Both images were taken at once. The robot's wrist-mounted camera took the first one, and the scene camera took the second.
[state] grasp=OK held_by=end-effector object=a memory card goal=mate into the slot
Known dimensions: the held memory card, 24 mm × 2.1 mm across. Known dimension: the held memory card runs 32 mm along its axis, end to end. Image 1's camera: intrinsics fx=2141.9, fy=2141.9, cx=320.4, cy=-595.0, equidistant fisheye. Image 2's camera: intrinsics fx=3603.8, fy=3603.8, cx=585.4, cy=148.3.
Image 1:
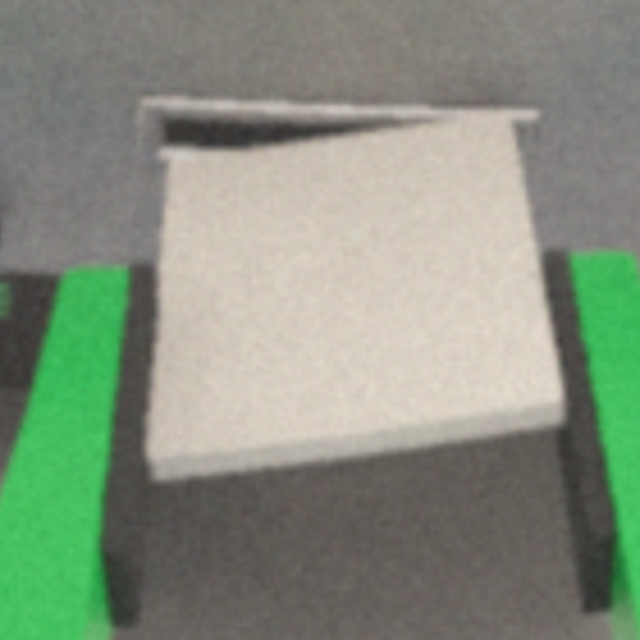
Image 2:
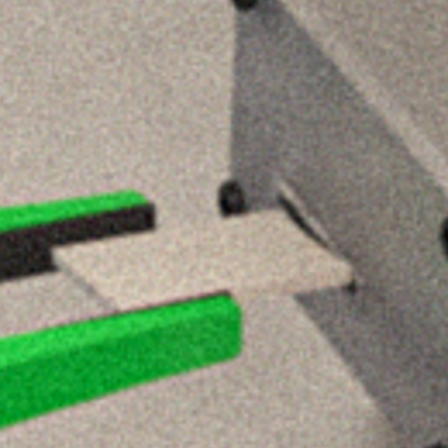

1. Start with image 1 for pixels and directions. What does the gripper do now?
Turn the memory card 12° clockwise, as seen from its tail end. Then guide it straight in.
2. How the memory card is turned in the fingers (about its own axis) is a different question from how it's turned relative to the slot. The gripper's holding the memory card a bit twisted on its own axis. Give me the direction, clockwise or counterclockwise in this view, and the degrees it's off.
Counterclockwise, 8°
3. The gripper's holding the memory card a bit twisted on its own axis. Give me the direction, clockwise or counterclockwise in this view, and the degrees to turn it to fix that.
Clockwise, 8°
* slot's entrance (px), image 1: (338, 145)
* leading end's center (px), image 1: (341, 147)
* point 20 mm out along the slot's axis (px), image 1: (343, 324)
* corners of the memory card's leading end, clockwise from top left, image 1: (169, 159), (509, 107), (513, 132), (175, 183)
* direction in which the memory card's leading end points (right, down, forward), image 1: [-0.02, -0.23, 0.97]
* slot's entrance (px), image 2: (314, 244)
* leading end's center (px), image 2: (312, 245)
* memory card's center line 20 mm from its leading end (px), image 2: (173, 271)
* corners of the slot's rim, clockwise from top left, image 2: (277, 190), (353, 284), (352, 301), (276, 206)
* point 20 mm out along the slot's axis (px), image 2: (174, 273)
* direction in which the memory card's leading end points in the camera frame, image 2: [0.87, -0.15, 0.46]
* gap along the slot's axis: 0.4 mm
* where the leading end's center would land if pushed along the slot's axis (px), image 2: (315, 244)
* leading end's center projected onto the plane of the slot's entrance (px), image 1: (340, 144)
